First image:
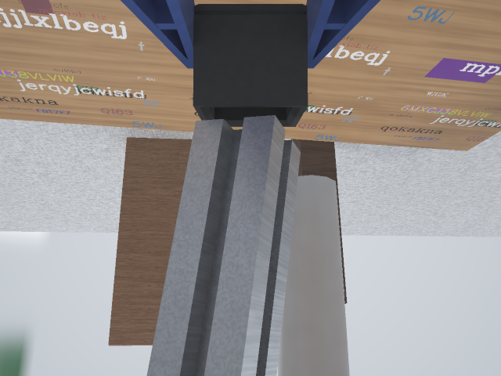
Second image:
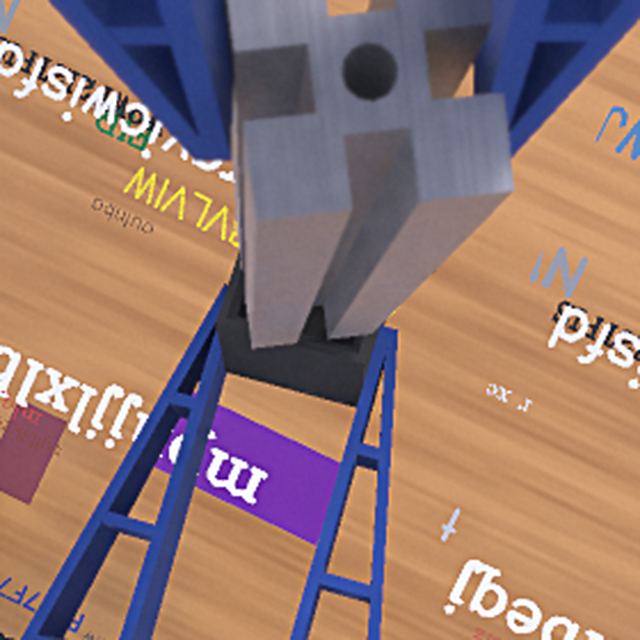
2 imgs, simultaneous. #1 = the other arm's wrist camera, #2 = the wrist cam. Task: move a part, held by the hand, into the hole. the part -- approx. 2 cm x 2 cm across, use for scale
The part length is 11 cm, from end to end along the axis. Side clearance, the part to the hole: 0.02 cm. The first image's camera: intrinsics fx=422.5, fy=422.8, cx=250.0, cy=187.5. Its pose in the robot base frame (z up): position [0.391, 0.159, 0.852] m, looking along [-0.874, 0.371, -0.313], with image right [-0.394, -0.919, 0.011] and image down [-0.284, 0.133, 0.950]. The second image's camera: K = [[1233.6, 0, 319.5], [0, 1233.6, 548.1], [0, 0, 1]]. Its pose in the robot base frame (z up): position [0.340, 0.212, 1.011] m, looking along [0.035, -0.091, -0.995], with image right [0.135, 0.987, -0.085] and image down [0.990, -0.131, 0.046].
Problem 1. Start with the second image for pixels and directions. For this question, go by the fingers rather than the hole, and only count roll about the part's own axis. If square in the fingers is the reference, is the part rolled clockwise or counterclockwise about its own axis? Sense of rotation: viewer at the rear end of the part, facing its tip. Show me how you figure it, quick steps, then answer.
Across its tip, its midline runs from [244, 287] to [364, 273]
Square in the fingers, that would run from [243, 279] to [364, 280]
So it's rolled about 7° counterclockwise
=> counterclockwise
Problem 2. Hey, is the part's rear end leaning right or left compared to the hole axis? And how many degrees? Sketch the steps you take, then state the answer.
Tip at [304, 280]
50 mm back along its center line: [322, 222]
If it were straight, that would be at [299, 108]
The difference has a component of 20.2 px right
At about 8.01 px/mm, that's 20.2 / 8.01 = 2.5 mm
Its rear end leans asin(2.5 / 50) = 3° that way, so its tip points left
=> right, 3°
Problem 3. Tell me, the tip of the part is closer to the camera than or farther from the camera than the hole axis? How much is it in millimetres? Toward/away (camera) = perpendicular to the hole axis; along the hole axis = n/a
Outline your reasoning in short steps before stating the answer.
The second image: tip at [304, 280], hole at [311, 274]
The first image: tip at [250, 137], hole at [250, 117]
Let g be the gap along the axis, d the offset away from the second image's camera, and s the offset to the right in the second image
s ≈ -1.1 mm
In the second image it looks -0.9 mm out along the axis: 0.42 g + 0.91 d + 0.01 s = -0.9
In the first image it looks 4.8 mm out along the axis: 0.98 g + 0.19 d + 0.06 s = 4.8
Solving: g = 5.7 mm, d = -3.6 mm
=> closer, 3.6 mm
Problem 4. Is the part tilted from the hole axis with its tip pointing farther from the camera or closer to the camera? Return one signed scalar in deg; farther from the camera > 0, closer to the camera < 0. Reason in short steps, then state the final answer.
If it were straight, the part would be seen about 25° from end-on
It's seen about 8° from end-on
Its rear end leans 25 - 8 = 17° closer to the camera, so its tip points farther from the camera
=> 17
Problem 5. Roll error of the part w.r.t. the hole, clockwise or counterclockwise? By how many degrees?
counterclockwise, 24°
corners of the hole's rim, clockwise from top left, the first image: [206, 108], [294, 108], [286, 125], [214, 125]
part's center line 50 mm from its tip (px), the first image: [218, 351]
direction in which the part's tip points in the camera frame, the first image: [0.13, -0.94, 0.30]
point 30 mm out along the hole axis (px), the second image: [309, 185]
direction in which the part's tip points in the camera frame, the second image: [-0.06, -0.07, 1.00]
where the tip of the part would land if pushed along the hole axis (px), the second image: [304, 294]
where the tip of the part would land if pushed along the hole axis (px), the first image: [250, 114]
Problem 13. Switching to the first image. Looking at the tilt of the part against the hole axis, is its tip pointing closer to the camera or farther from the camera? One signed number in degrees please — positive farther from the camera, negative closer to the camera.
15
